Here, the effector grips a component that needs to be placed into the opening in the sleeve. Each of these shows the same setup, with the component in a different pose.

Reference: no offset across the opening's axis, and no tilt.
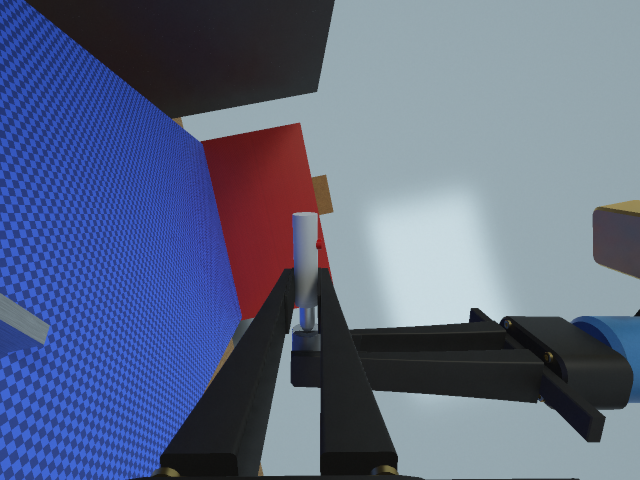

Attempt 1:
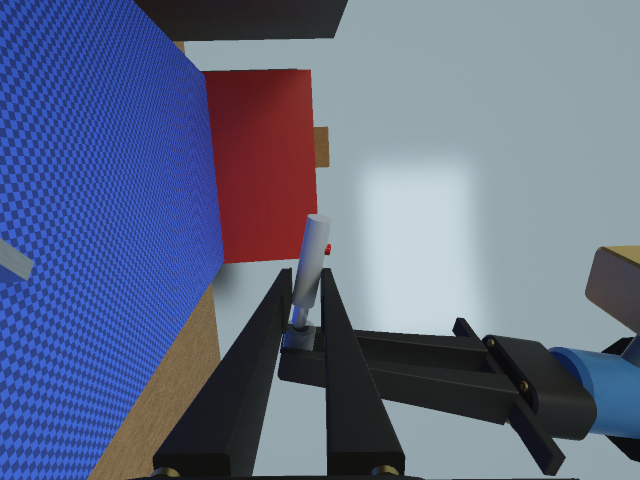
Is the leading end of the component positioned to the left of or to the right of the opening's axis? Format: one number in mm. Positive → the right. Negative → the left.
-1.4

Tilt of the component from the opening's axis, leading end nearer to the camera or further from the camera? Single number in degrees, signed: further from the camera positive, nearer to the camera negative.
-1

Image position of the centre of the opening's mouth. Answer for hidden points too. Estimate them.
(300, 326)

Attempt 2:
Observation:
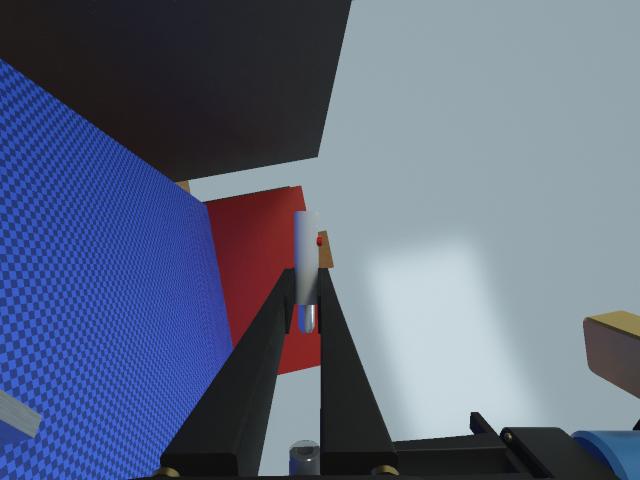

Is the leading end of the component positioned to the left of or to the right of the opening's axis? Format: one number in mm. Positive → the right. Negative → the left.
1.7

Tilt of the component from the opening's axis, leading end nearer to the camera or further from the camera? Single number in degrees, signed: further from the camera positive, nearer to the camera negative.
-8

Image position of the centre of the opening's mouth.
(305, 449)
